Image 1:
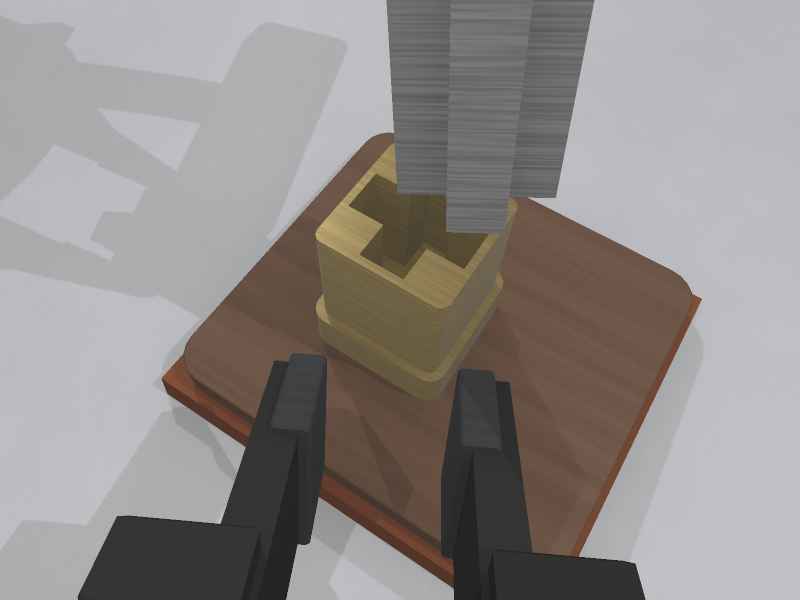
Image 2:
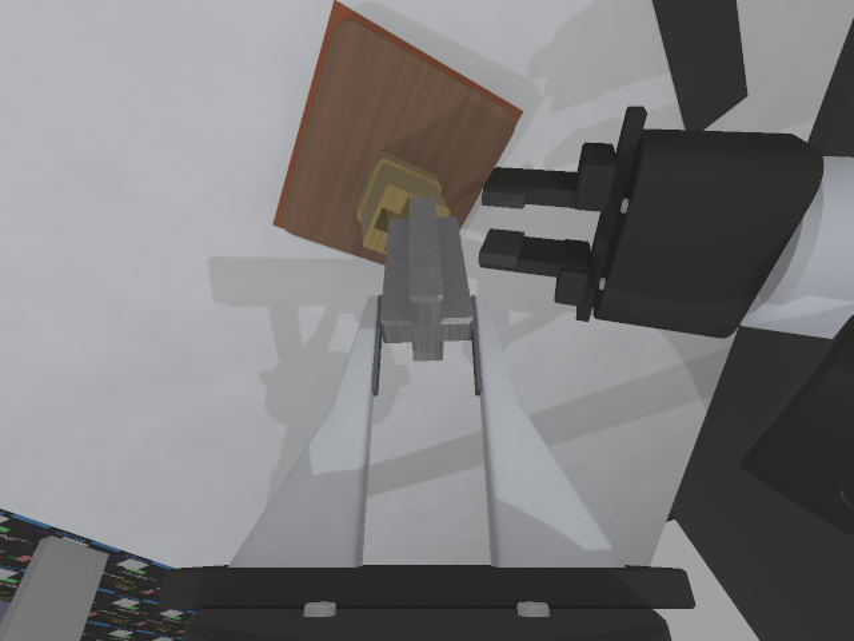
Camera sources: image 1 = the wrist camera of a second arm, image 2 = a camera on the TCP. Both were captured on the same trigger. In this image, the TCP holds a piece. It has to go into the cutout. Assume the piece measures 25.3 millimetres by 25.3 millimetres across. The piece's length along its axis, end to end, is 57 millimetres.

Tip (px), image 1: (475, 182)
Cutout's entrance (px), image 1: (418, 219)
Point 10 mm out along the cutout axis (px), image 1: (421, 186)
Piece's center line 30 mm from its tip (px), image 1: (487, 10)
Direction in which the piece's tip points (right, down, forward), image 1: [0.04, 0.61, 0.79]
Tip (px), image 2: (423, 226)
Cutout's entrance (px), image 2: (406, 228)
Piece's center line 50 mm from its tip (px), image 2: (426, 315)
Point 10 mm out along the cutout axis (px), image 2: (409, 239)
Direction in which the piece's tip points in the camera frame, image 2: [-0.03, -0.69, 0.72]
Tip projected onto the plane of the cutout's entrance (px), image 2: (416, 207)
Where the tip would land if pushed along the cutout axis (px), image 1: (463, 244)

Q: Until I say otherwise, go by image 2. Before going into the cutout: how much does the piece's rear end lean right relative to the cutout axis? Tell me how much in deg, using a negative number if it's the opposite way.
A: -9

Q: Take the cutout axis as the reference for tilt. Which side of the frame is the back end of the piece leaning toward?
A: Left

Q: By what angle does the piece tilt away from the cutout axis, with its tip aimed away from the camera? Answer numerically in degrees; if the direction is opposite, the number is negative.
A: -3

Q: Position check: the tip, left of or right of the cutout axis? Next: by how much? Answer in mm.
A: Right, 6.8 mm

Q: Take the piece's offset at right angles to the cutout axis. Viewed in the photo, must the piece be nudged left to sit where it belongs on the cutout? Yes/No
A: Yes

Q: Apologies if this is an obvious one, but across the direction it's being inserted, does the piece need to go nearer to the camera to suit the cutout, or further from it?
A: further

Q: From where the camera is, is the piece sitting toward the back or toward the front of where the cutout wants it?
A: front

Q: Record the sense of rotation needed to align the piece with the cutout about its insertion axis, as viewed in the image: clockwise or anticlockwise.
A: clockwise

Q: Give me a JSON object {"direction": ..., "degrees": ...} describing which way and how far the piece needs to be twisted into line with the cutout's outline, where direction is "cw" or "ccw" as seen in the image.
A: {"direction": "cw", "degrees": 28}

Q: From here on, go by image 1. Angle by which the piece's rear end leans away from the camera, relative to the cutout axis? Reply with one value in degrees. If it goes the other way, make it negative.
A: 8

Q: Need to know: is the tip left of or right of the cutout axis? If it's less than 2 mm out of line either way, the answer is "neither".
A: Right

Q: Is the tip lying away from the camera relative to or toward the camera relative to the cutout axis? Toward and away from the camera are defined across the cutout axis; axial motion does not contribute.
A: Toward

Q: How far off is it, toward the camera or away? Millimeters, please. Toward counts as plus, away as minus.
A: +4.3 mm
